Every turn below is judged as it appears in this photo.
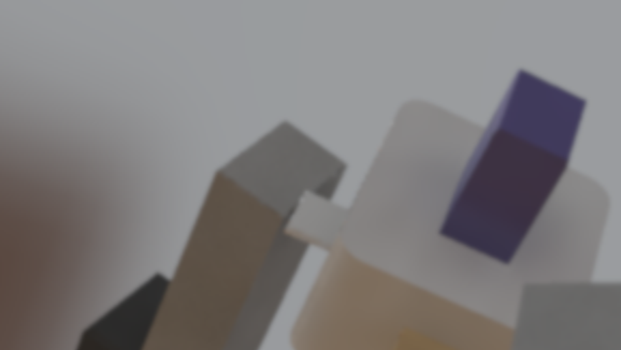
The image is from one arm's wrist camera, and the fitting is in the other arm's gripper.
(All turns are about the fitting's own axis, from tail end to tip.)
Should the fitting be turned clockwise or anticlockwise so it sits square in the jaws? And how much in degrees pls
Clockwise, 17 deg
